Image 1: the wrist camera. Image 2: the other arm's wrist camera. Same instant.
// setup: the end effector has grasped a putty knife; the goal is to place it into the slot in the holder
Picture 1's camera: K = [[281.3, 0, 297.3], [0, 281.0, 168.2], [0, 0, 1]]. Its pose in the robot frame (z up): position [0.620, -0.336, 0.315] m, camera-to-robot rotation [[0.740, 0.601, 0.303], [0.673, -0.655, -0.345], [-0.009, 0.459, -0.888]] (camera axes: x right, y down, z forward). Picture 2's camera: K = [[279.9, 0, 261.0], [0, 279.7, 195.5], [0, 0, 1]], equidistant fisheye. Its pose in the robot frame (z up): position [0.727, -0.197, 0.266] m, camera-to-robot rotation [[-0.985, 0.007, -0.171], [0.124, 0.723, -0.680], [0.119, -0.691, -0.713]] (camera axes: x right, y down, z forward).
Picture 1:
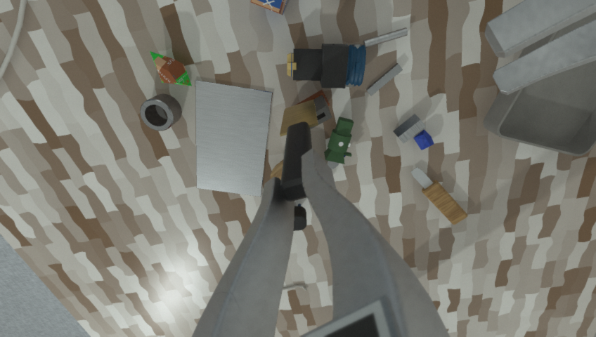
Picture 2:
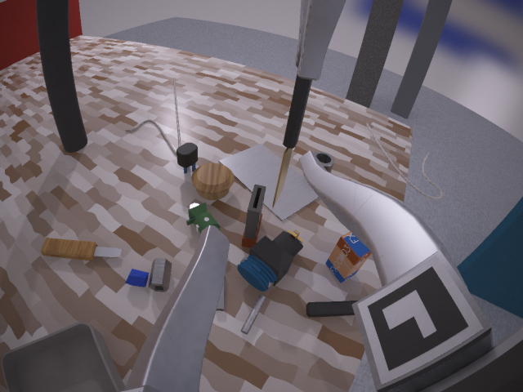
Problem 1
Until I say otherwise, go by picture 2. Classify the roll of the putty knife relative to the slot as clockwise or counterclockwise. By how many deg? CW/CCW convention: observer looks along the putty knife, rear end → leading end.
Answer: Clockwise, 13°
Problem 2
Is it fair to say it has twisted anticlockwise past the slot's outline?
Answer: No
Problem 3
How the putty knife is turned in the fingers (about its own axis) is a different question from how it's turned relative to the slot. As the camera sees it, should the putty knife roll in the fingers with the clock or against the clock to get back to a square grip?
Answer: against the clock
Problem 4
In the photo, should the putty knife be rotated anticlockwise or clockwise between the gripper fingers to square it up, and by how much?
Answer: It should be rotated 22° anticlockwise between the fingers.
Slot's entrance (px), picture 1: [310, 121]
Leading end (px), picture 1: [299, 104]
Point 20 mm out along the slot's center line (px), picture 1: [311, 129]
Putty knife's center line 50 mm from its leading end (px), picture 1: [299, 121]
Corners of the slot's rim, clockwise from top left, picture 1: [296, 127], [323, 112], [325, 115], [298, 131]
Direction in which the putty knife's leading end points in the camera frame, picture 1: [0.01, -0.46, 0.89]
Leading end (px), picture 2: [277, 199]
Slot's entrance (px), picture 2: [257, 197]
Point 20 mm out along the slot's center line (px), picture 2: [259, 183]
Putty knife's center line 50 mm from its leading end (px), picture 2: [286, 160]
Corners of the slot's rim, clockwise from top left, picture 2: [257, 187], [261, 188], [256, 208], [252, 207]
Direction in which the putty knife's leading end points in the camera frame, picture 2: [-0.12, 0.69, 0.71]
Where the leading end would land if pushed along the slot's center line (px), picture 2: [276, 201]
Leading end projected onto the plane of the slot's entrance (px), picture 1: [299, 103]
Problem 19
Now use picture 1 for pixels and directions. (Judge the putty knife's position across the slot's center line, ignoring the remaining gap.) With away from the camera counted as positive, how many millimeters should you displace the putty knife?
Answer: 18 mm
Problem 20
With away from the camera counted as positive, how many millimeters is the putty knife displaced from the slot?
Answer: -18 mm
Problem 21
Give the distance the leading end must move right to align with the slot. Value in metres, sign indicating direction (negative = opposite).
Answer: 0.010
